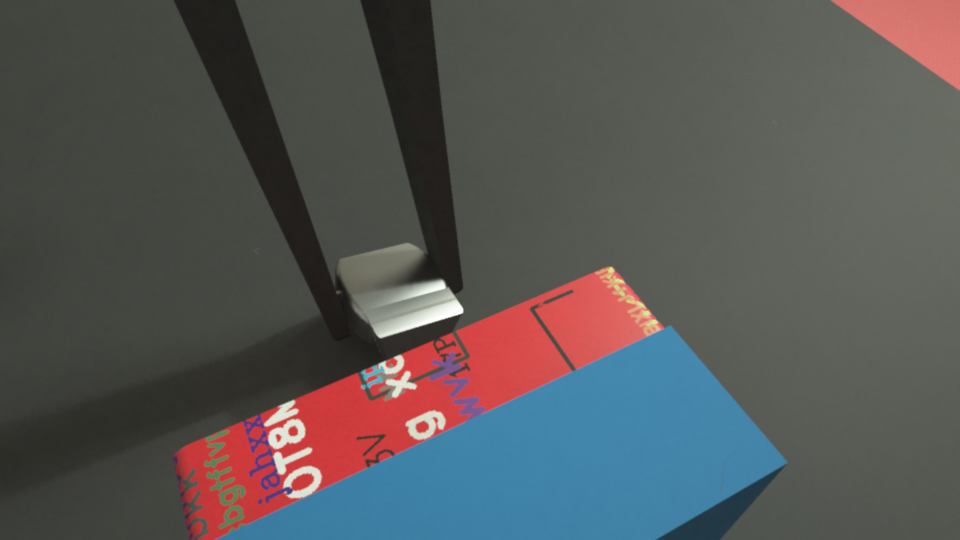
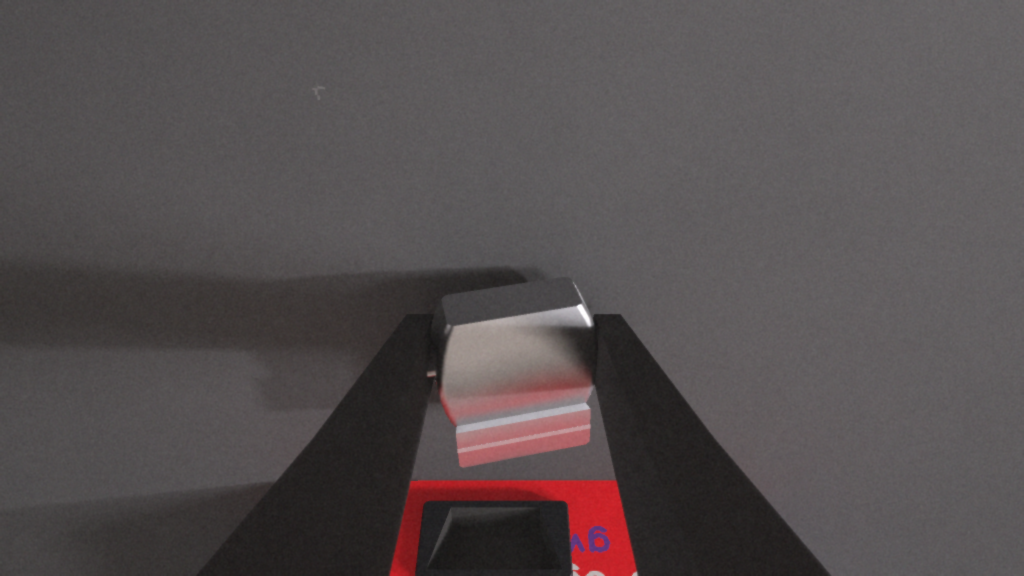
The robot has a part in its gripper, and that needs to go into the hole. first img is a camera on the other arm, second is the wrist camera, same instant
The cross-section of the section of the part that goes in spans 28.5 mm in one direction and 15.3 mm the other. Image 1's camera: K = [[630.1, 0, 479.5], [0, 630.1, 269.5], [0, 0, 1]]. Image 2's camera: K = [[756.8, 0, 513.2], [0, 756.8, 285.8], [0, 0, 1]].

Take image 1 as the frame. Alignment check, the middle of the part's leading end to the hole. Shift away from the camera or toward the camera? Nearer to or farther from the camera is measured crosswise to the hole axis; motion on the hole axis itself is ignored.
Toward
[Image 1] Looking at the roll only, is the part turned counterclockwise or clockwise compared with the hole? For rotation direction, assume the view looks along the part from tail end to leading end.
Counterclockwise
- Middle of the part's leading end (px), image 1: (420, 340)
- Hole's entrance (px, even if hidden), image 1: (443, 419)
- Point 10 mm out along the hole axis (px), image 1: (428, 389)
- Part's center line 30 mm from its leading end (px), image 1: (381, 274)
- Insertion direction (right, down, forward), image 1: [0.45, 0.68, -0.58]
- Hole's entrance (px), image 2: (494, 537)
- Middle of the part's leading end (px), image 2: (517, 431)
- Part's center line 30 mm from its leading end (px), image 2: (512, 326)
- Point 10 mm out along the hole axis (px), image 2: (494, 510)
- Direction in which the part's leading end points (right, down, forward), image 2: [0.04, 0.81, 0.58]
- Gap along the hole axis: 30 mm
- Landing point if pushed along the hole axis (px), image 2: (517, 517)
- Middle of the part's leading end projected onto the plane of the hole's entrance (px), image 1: (462, 420)
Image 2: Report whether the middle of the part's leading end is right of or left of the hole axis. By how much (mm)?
Right, 6 mm
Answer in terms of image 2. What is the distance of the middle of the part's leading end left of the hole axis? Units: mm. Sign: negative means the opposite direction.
-6
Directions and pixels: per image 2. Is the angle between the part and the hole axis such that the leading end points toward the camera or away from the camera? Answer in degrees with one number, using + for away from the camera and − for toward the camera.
0
